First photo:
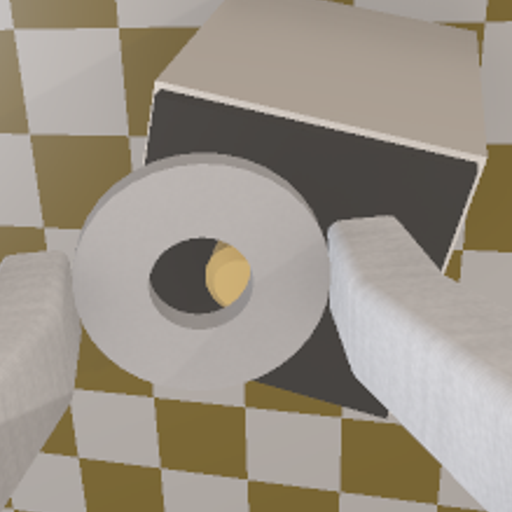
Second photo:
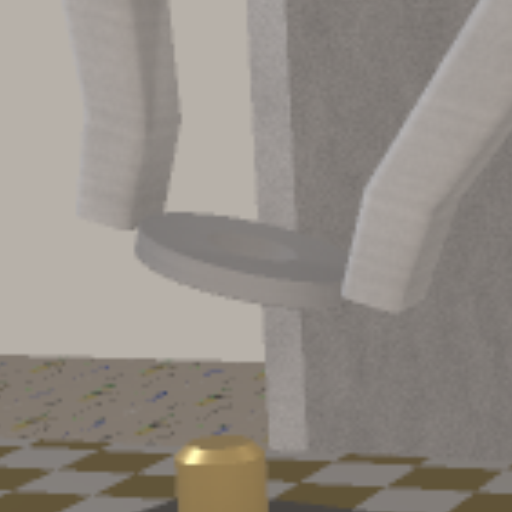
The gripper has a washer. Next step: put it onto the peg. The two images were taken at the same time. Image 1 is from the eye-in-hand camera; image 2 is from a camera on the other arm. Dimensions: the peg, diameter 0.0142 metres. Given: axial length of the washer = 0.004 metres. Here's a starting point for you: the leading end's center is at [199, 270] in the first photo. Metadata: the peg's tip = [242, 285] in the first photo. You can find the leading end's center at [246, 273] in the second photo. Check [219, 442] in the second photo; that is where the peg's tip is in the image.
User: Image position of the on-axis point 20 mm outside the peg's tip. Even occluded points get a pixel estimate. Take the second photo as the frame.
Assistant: [211, 314]
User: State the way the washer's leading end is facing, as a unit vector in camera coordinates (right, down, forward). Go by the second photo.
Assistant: [-0.20, 0.93, 0.30]
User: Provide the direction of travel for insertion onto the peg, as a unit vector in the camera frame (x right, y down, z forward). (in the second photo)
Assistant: [0.05, 0.98, 0.20]
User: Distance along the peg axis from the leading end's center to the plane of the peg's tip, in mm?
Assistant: 24.0 mm
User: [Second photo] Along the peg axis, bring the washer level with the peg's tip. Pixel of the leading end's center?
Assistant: [254, 420]
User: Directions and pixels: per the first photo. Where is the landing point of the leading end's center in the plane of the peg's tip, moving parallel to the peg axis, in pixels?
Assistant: [231, 202]
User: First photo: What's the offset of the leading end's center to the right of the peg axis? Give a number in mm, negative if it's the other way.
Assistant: -7.2
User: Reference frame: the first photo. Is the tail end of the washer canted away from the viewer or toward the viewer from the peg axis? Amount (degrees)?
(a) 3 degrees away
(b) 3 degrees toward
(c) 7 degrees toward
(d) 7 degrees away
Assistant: c
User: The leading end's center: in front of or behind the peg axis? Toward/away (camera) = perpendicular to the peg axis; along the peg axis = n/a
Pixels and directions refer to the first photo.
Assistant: In front
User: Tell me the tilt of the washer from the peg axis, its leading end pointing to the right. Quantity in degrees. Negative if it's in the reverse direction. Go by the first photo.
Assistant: -14
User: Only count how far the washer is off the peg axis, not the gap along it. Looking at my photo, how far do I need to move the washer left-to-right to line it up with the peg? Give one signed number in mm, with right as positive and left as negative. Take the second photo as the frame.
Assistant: -5.8 mm
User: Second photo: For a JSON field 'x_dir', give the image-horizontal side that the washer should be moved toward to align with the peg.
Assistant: left
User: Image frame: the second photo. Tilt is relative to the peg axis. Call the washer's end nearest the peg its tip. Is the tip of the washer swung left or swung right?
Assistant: It's swung left.
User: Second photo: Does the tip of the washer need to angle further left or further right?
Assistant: Further right
